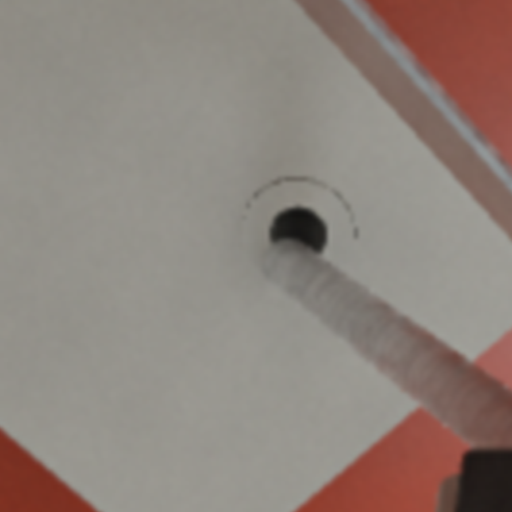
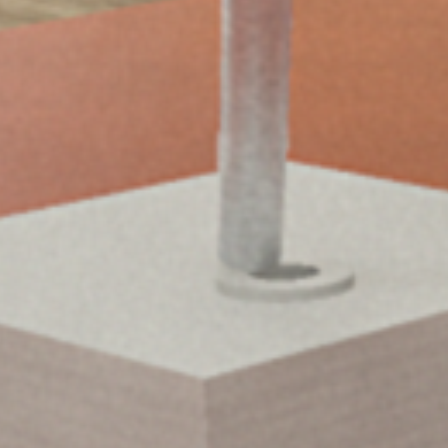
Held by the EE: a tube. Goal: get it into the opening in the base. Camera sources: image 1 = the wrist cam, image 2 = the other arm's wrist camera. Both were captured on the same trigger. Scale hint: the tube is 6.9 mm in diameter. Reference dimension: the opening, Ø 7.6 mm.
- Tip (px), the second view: [249, 254]
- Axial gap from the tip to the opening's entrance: 1.7 mm
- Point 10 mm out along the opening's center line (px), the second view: [280, 177]
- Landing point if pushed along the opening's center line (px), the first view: [288, 260]
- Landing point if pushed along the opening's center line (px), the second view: [250, 270]
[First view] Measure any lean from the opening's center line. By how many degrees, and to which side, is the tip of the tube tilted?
18.4° to the left
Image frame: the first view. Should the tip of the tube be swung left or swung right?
It should be swung right.
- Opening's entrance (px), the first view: [298, 234]
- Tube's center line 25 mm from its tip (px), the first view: [351, 312]
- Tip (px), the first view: [288, 264]
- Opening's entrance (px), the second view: [284, 272]
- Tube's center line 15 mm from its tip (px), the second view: [253, 128]
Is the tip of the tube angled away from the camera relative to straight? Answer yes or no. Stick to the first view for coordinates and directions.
yes
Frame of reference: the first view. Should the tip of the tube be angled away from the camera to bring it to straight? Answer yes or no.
no
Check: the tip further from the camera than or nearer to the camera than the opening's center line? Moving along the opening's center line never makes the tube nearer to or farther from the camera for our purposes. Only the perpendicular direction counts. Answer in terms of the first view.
Further
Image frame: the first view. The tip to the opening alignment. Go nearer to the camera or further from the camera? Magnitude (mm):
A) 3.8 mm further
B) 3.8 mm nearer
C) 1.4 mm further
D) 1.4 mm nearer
B
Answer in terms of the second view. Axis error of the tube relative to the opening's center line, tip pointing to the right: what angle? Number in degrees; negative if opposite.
-4.1
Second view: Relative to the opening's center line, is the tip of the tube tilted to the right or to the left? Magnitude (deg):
4.1° left
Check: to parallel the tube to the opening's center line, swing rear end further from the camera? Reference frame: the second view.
Yes
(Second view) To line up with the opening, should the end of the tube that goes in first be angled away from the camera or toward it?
toward
